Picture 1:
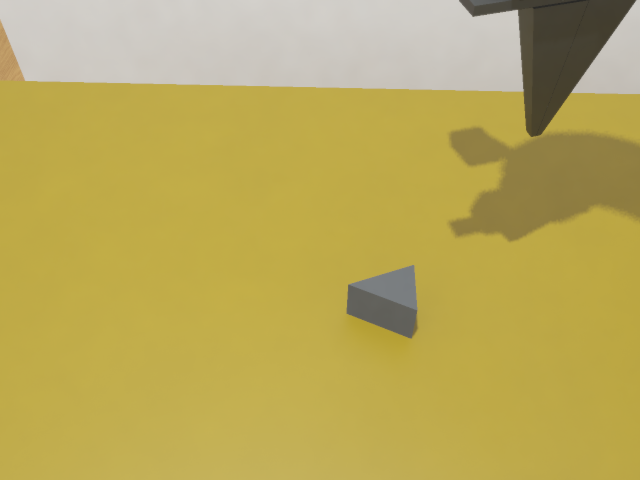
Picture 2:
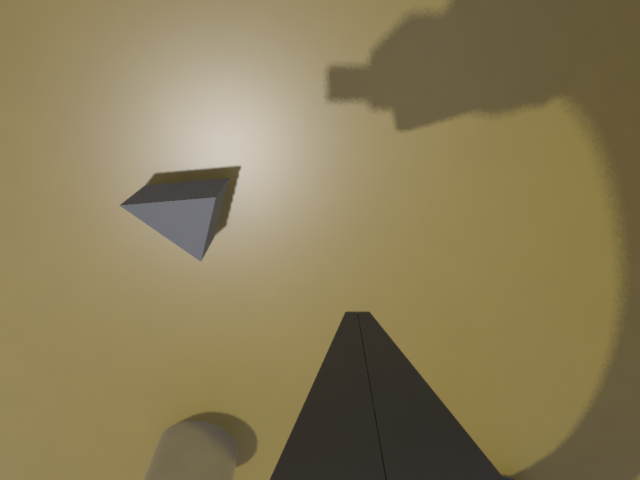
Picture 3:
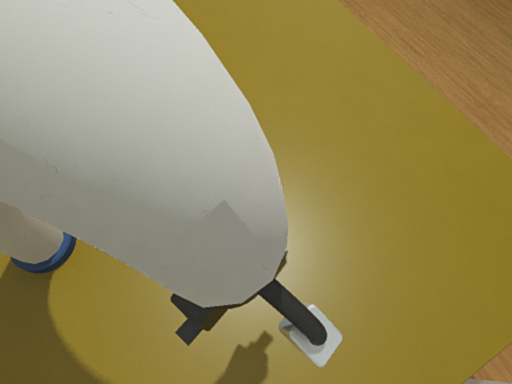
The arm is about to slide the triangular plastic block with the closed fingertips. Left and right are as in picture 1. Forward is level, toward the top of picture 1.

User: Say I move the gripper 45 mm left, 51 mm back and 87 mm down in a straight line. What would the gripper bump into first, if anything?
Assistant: Nothing
